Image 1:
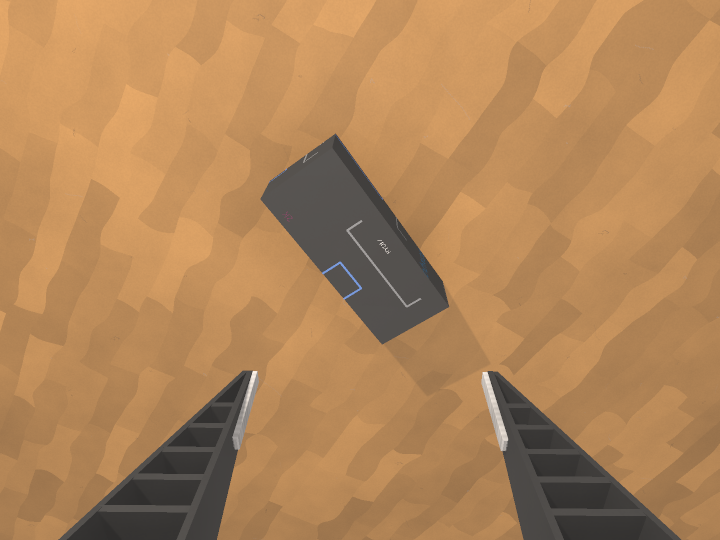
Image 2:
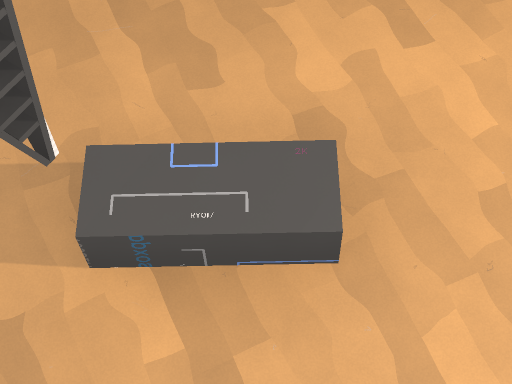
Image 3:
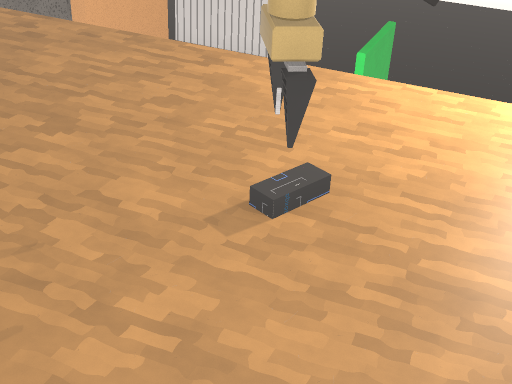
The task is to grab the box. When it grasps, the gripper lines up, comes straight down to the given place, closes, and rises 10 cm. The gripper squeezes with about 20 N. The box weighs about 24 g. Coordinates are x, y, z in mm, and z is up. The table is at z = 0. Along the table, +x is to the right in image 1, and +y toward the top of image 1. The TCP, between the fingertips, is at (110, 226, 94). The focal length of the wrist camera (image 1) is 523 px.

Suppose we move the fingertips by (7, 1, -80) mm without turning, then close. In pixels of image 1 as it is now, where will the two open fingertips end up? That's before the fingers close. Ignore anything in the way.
(301, 270) and (465, 270)

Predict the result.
It's held firmly, and lifts cleanly.

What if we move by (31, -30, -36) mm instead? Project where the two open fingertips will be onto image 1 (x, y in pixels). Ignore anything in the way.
(348, 377) and (528, 377)

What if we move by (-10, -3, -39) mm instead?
(254, 323) and (441, 323)

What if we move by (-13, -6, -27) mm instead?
(241, 344) and (437, 345)

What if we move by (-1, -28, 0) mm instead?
(261, 433) and (470, 434)

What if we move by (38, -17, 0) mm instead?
(361, 412) and (577, 413)

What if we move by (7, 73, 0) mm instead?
(258, 183) and (531, 182)

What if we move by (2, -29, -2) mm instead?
(270, 431) and (477, 432)
